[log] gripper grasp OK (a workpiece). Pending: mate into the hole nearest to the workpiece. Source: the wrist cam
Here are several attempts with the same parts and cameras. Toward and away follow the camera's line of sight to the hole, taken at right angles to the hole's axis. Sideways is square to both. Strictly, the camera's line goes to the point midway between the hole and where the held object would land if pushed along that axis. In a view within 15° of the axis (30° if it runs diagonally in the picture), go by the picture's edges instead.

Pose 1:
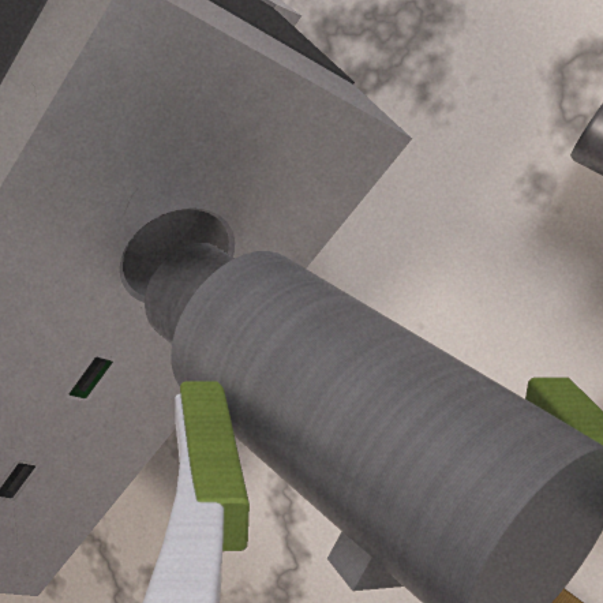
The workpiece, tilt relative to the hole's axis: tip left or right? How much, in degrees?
Left, 18°
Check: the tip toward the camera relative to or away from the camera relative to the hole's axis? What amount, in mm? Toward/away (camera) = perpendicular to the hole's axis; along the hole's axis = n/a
Away, 3.5 mm

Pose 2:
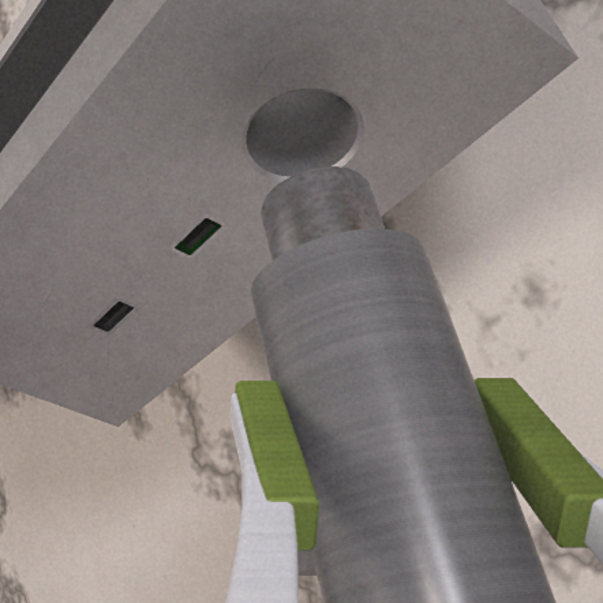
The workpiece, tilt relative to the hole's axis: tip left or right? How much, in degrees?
Left, 3°
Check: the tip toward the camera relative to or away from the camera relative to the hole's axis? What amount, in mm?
Toward, 0.6 mm

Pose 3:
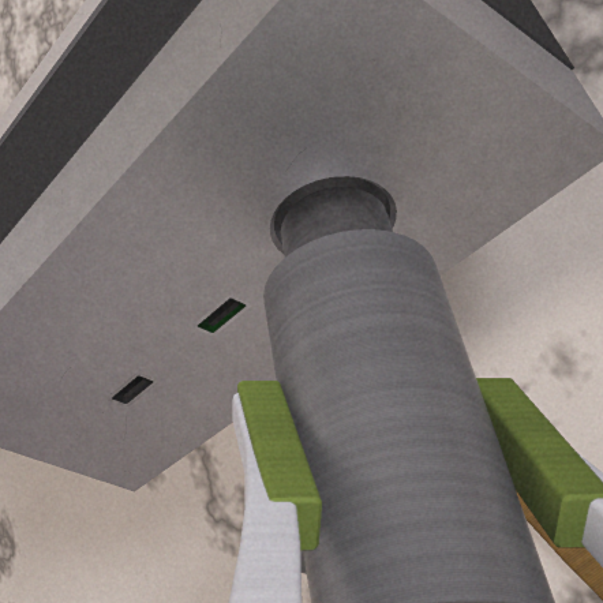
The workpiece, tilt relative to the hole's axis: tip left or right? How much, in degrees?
0°
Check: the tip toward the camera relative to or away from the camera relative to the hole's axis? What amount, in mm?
0.0 mm

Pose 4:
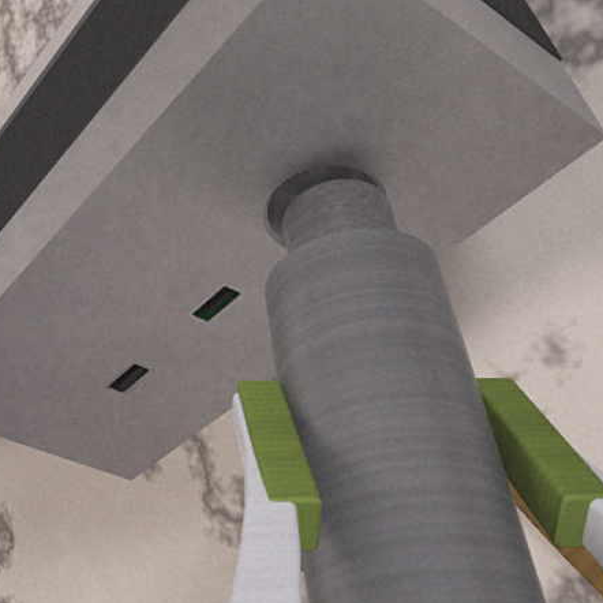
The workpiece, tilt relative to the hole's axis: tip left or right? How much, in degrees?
Right, 1°
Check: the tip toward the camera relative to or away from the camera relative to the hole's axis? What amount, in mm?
Toward, 2.8 mm

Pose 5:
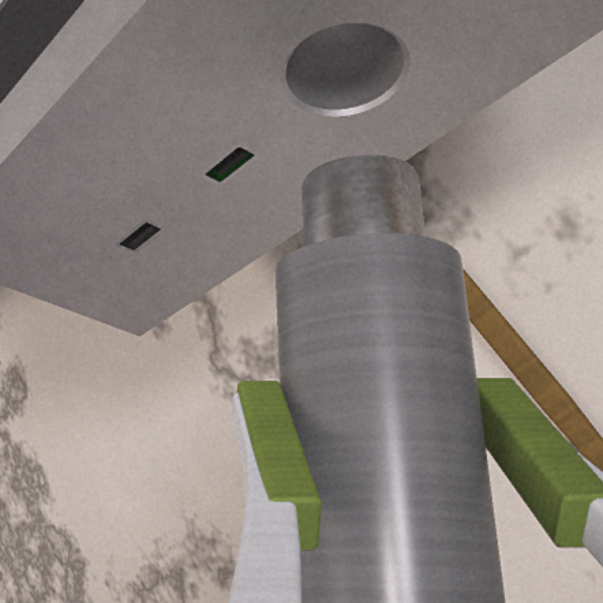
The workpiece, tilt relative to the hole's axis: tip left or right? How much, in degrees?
Right, 4°
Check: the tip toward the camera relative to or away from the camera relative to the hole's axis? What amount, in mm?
Away, 2.9 mm

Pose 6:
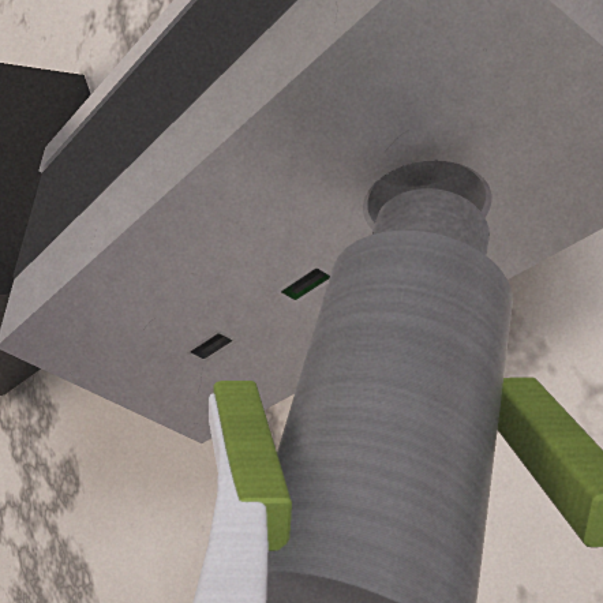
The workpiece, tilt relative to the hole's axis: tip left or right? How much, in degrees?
Right, 13°
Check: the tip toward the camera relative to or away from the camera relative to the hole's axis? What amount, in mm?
Toward, 2.9 mm

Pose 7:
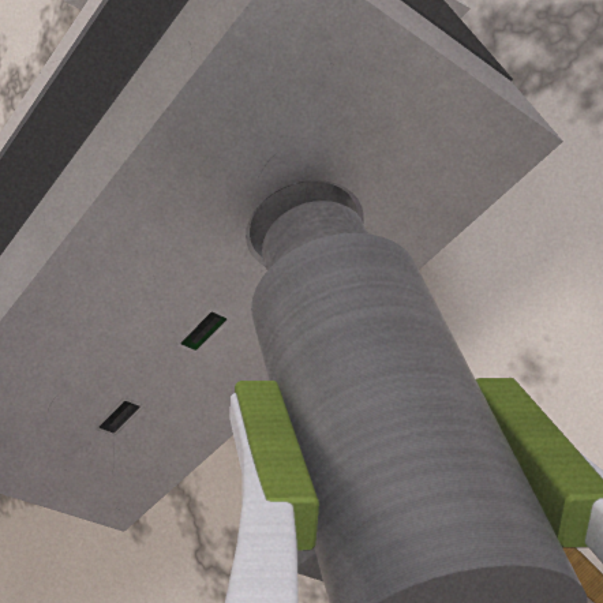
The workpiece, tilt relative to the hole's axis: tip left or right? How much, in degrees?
0°
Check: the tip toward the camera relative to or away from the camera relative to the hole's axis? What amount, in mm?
Toward, 2.1 mm

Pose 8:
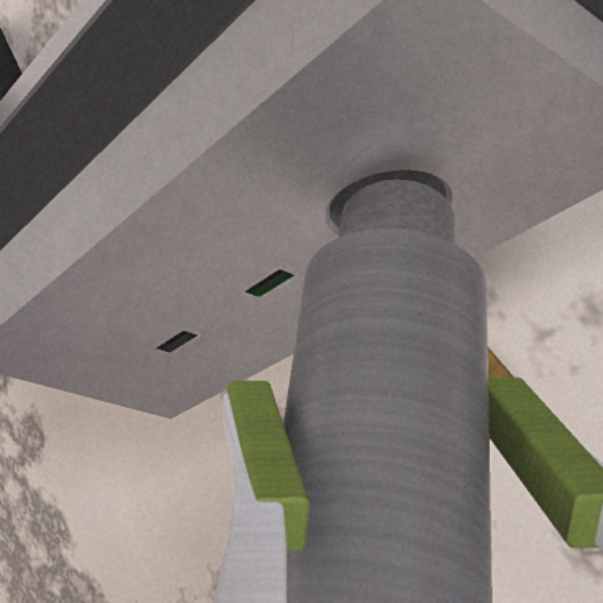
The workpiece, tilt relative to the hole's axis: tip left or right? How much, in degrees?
Right, 12°
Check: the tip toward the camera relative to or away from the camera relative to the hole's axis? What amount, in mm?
Toward, 3.8 mm
